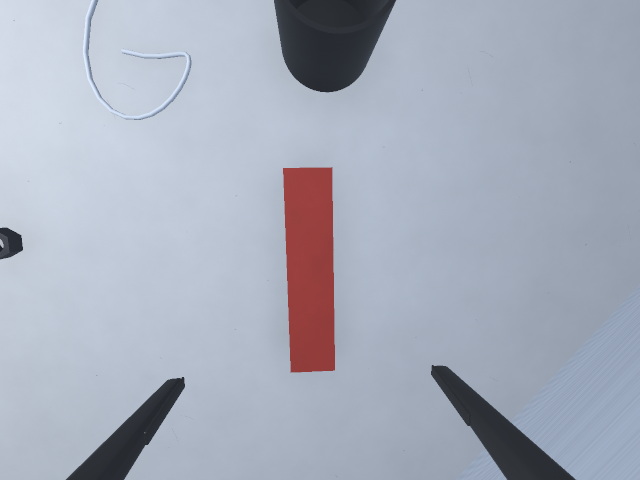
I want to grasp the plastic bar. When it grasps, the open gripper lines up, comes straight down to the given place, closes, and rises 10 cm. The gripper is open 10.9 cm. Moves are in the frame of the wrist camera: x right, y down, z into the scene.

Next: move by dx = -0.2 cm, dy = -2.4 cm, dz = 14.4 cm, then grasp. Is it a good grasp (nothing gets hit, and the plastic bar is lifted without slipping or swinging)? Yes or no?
No

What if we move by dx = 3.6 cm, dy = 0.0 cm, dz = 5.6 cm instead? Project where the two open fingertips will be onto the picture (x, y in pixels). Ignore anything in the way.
(282, 338) and (453, 331)

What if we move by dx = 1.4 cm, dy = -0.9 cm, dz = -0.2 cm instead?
(215, 363) and (464, 352)

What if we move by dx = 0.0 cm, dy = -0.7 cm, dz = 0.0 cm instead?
(184, 365) and (431, 354)

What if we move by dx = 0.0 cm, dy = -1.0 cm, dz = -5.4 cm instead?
(84, 446) and (508, 421)

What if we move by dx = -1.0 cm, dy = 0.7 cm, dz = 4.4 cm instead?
(202, 356) and (386, 348)

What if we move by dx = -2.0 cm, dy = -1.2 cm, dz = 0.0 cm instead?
(137, 353) and (385, 342)

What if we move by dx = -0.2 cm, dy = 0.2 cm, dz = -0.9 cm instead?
(168, 398) and (434, 385)

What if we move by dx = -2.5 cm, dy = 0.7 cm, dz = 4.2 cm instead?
(175, 358) and (362, 350)
